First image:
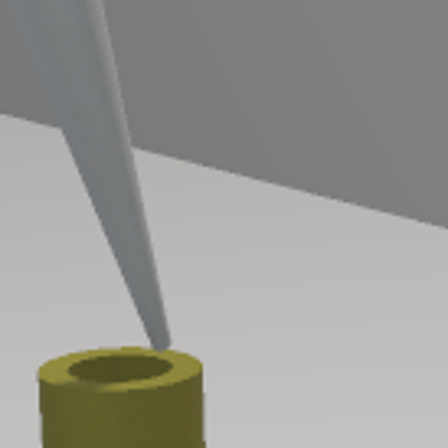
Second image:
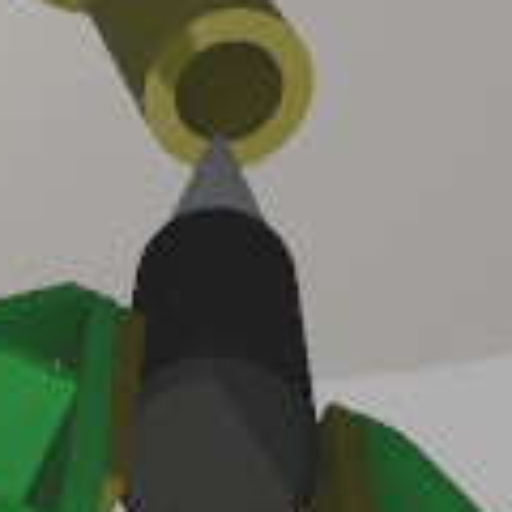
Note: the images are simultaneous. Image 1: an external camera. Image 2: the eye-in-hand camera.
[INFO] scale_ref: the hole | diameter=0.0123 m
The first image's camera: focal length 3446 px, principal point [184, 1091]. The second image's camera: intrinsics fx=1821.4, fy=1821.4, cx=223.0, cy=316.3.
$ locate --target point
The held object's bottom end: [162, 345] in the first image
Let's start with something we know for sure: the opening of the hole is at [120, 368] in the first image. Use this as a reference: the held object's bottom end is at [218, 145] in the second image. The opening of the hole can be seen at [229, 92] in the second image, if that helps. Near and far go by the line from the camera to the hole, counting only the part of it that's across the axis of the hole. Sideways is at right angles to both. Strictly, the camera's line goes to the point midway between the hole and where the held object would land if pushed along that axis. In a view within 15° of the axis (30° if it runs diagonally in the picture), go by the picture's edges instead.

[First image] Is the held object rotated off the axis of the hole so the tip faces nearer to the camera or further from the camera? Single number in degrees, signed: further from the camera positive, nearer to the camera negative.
17
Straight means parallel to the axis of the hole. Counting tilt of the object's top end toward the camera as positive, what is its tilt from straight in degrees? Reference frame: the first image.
17°
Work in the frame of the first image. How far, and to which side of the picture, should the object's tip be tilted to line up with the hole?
13° to the left
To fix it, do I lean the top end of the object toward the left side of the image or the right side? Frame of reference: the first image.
Right side
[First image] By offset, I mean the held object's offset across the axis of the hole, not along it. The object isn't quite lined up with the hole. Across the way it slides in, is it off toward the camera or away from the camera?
toward
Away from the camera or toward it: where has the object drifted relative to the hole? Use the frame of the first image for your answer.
Toward it
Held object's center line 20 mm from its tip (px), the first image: [115, 195]
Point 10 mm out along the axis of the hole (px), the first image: [116, 282]
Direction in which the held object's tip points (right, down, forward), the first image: [0.25, 0.70, 0.67]
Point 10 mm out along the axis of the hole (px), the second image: [254, 131]
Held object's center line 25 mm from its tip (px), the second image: [217, 198]
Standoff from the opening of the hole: 0.0029 m
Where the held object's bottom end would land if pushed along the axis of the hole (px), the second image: [211, 133]
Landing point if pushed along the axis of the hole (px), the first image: [163, 369]
